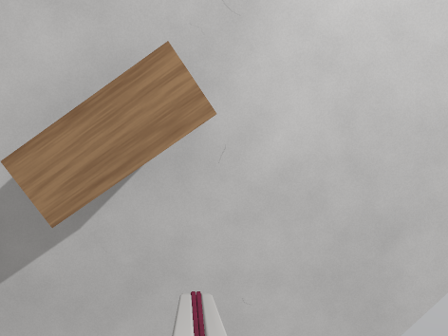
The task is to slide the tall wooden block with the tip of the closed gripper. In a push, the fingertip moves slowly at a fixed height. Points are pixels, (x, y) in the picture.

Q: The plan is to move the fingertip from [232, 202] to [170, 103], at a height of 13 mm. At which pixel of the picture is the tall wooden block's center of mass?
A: [118, 130]

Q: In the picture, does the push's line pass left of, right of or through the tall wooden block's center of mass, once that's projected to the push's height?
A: Right of it

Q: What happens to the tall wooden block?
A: It slides, and turns counterclockwise by about 20° (seen from above).
